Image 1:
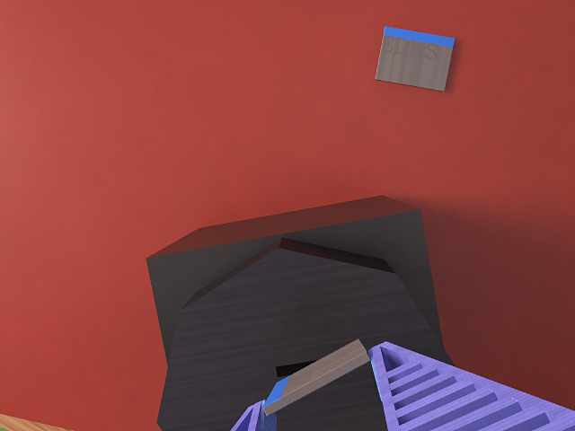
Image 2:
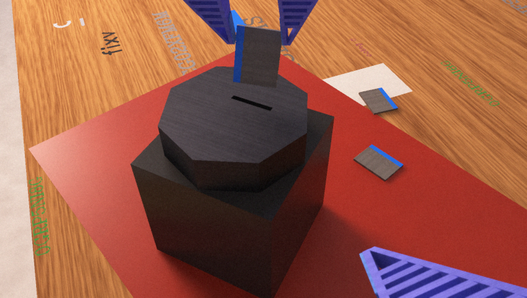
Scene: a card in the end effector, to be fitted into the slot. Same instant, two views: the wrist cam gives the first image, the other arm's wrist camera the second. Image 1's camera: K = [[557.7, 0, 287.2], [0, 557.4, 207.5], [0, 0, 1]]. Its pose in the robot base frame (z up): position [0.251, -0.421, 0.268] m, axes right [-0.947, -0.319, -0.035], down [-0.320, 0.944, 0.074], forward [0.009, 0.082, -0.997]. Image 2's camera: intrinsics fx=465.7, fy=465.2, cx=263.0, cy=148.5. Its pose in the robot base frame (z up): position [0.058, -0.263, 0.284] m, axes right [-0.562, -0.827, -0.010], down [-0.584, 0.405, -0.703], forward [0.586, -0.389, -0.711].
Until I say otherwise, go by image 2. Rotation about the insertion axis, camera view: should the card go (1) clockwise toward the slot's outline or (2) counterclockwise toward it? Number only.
1

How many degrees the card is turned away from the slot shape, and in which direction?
18° counterclockwise

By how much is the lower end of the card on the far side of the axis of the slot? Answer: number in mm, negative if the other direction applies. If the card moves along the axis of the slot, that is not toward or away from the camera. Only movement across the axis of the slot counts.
3.4

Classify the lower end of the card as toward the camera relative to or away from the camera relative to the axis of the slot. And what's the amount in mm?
away, 3.4 mm

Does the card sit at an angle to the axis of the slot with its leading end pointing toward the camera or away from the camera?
toward

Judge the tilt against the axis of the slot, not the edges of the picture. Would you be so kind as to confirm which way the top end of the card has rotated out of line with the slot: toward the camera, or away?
Away

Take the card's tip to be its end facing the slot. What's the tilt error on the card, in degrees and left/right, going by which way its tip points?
6° left
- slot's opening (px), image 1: (320, 364)
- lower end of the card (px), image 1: (319, 364)
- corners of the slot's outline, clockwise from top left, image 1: (275, 366), (364, 352), (366, 362), (277, 377)
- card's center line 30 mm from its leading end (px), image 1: (317, 382)
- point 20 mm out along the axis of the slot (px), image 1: (322, 394)
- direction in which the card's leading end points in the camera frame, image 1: [0.07, 0.15, 0.99]
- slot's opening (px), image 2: (251, 103)
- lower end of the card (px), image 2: (254, 84)
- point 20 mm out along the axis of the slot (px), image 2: (250, 73)
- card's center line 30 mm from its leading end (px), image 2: (259, 31)
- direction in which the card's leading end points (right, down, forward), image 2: [-0.10, 0.83, 0.55]
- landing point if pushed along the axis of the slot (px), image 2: (255, 99)
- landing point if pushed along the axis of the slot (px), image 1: (318, 350)
